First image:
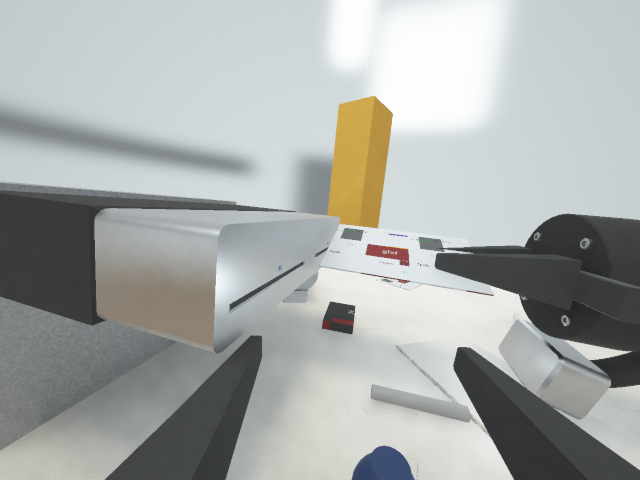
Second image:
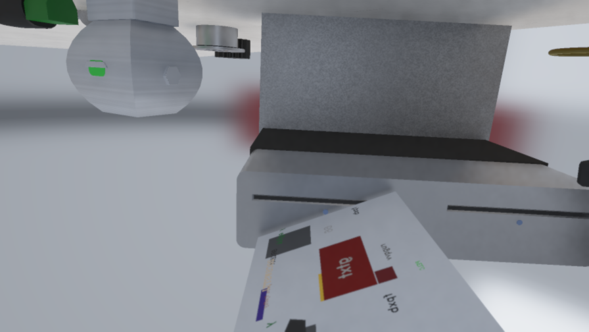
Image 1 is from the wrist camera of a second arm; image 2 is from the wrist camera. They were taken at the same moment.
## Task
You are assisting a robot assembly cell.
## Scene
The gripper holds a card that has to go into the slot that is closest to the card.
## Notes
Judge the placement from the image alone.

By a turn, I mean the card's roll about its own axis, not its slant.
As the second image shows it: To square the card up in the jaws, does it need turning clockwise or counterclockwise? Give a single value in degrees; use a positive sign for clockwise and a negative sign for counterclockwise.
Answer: +23
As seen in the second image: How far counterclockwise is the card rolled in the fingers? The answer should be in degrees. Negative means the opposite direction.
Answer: +23
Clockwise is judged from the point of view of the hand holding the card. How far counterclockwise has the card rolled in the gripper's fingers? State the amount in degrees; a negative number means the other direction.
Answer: +23
